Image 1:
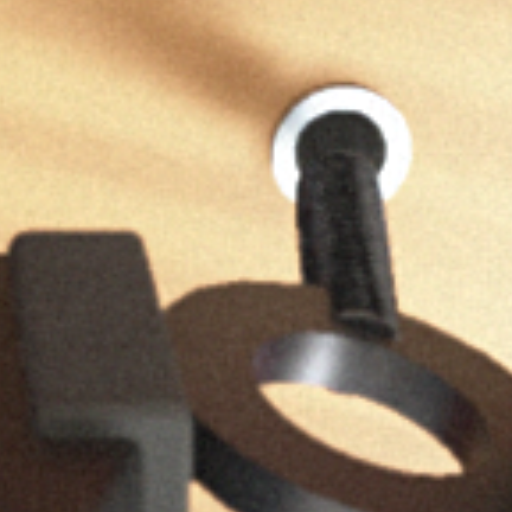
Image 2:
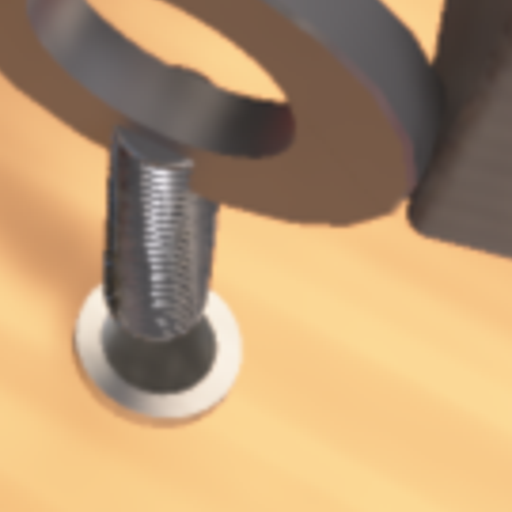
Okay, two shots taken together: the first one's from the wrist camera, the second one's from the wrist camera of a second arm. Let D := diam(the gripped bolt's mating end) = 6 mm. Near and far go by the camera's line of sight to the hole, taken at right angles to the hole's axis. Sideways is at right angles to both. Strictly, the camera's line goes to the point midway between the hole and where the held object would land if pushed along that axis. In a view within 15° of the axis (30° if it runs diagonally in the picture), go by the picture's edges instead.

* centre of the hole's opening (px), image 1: (340, 153)
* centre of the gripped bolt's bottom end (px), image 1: (337, 186)
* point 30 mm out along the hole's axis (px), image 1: (423, 320)
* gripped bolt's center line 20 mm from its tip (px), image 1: (351, 323)
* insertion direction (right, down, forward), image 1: [0.00, -0.34, 0.94]
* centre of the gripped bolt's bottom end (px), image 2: (155, 293)
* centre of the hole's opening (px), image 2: (159, 341)
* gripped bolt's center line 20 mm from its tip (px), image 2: (167, 148)
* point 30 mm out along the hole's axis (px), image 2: (257, 102)
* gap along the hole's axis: 6 mm
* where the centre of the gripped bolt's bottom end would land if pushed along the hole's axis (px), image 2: (137, 338)
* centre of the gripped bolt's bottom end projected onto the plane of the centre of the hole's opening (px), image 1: (323, 155)
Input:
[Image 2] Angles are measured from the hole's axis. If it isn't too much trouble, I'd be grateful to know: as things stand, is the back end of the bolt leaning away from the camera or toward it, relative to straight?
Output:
Toward
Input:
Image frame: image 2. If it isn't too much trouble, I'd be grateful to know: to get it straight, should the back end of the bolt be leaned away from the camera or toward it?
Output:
Away
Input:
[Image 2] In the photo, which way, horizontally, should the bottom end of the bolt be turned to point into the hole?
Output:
Left
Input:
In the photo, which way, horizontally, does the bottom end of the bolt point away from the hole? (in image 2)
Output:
Right
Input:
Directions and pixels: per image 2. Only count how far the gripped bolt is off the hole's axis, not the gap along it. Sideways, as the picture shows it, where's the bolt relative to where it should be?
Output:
Too far left
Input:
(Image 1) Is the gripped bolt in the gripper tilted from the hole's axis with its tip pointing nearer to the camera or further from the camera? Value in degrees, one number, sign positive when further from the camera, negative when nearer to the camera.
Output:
-1
